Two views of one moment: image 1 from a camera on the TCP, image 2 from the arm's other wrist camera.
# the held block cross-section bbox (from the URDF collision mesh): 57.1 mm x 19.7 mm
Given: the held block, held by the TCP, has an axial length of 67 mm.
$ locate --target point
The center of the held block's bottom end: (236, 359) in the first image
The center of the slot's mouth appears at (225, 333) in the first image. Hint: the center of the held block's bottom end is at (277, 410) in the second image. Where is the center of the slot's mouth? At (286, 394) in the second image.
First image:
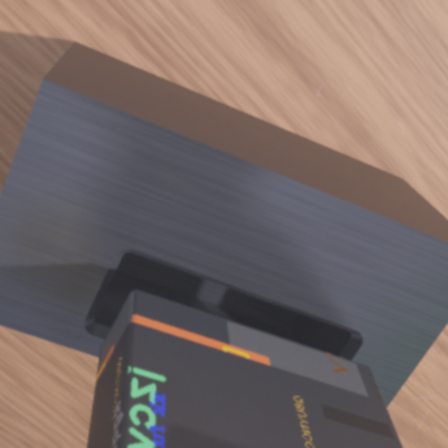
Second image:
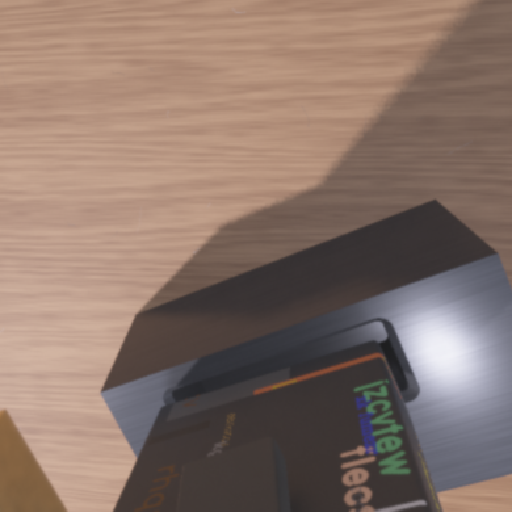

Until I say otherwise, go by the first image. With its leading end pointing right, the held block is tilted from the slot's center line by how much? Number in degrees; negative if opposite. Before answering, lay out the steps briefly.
Leading end at (236, 359)
10 mm back along its center line: (242, 400)
If it were straight, that would be at (244, 395)
The difference has a component of 2.4 px left
At about 4.98 px/mm, that's 2.4 / 4.98 = 0.5 mm
Its tail end leans asin(0.5 / 10) = 3° that way, so its leading end points right
Final answer: 3

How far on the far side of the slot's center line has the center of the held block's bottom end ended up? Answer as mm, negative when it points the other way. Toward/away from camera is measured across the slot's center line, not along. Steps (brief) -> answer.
The first image: leading end at (236, 359), slot at (225, 333)
The second image: leading end at (277, 410), slot at (286, 394)
Let g be the gap along the axis, d the offset away from the first image's camera, and s the offset to the right in the first image
s ≈ 1.4 mm
In the first image it looks 5.7 mm out along the axis: 0.64 g + 0.76 d - 0.01 s = 5.7
In the second image it looks 3.7 mm out along the axis: 0.58 g - 0.48 d + 0.66 s = 3.7
Solving: g = 6.5 mm, d = 2.1 mm
Final answer: 2.1

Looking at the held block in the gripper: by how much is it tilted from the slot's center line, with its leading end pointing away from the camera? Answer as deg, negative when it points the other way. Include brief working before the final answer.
If it were straight, the held block would be seen about 43° from end-on
It's seen about 50° from end-on
Its tail end leans 50 - 43 = 7° farther from the camera, so its leading end points closer to the camera
Final answer: -7
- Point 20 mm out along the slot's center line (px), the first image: (238, 403)
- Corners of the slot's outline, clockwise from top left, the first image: (124, 255), (356, 338), (314, 402), (91, 327)
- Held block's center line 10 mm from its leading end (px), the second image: (275, 434)
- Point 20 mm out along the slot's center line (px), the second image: (290, 450)
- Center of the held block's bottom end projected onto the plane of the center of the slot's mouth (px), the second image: (276, 394)
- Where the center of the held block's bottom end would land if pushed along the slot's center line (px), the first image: (232, 339)

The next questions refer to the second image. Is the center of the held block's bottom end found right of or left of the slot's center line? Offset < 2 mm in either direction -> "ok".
Left
